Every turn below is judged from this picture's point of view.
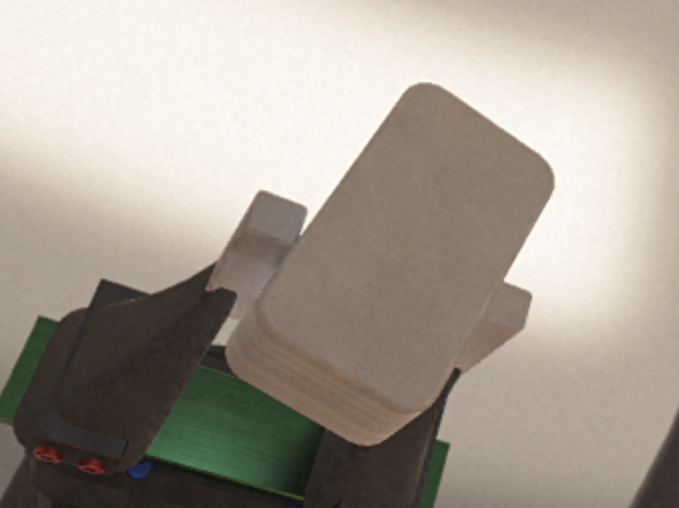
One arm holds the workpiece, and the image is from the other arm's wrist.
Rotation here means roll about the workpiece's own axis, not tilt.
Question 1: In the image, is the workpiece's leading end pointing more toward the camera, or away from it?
toward

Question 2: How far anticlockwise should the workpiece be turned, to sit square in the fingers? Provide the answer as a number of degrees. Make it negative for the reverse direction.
14
